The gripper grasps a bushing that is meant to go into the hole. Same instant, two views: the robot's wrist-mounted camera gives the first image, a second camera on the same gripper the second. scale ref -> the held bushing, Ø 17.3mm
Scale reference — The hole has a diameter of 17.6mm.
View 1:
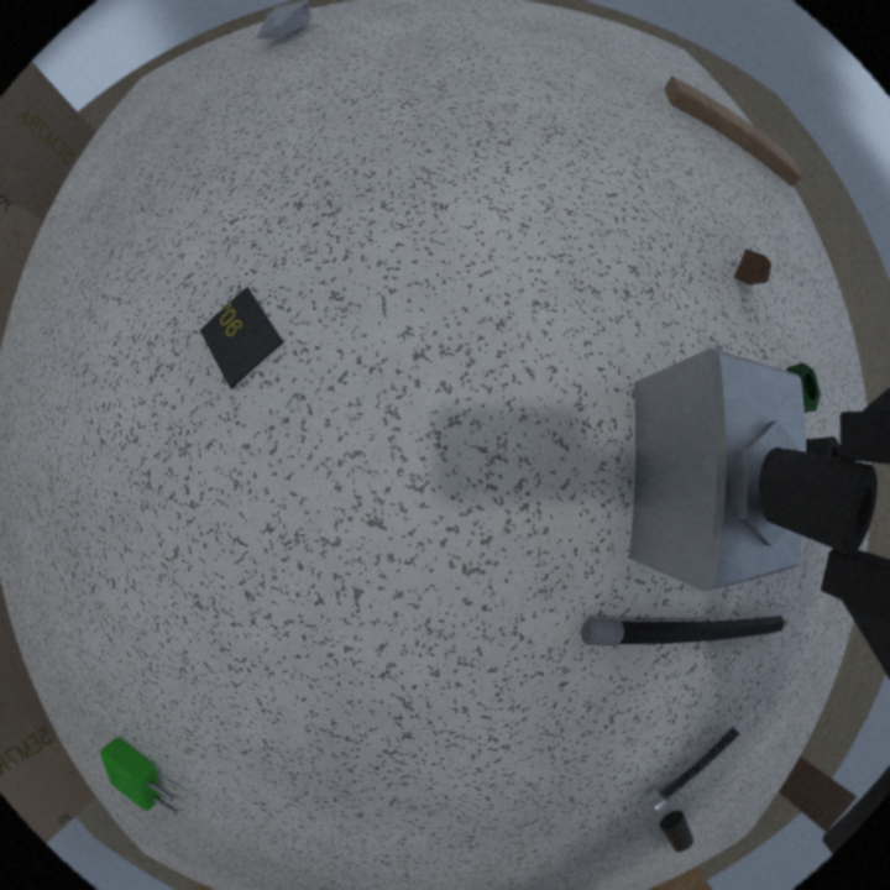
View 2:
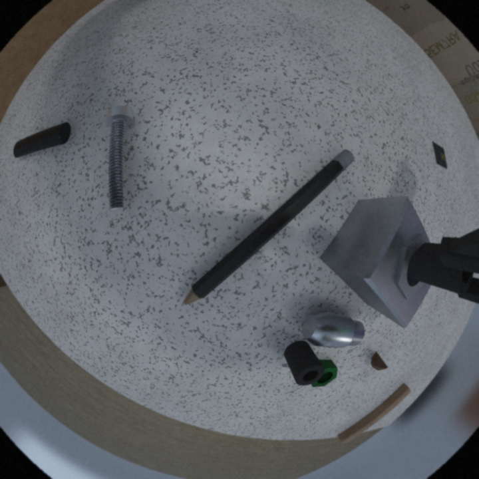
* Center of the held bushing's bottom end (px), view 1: [781, 486]
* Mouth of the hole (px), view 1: [778, 483]
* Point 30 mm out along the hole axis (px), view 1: [883, 485]
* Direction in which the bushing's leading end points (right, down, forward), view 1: [-0.05, -0.12, 0.99]
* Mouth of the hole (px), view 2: [417, 267]
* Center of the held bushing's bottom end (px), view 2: [425, 262]
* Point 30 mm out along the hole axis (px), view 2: [472, 285]
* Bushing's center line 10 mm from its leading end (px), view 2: [441, 265]
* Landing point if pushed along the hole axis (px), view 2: [419, 260]
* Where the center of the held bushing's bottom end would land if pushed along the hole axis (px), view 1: [771, 486]
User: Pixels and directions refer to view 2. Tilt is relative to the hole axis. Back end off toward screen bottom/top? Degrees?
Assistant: Toward screen top, 3°
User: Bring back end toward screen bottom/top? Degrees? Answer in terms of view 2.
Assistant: Toward screen bottom, 3°
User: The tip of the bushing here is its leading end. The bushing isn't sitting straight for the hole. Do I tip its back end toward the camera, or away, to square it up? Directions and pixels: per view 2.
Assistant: Away
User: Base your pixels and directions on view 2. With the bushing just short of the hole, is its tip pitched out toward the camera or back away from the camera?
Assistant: Back away from the camera
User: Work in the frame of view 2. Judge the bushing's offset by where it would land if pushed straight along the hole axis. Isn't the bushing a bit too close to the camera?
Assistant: No
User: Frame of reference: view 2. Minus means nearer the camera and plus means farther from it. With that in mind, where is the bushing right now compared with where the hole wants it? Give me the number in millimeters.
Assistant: +1.0 mm
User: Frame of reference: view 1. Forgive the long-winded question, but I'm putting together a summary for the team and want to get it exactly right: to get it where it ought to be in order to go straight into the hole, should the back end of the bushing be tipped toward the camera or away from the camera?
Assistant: Toward
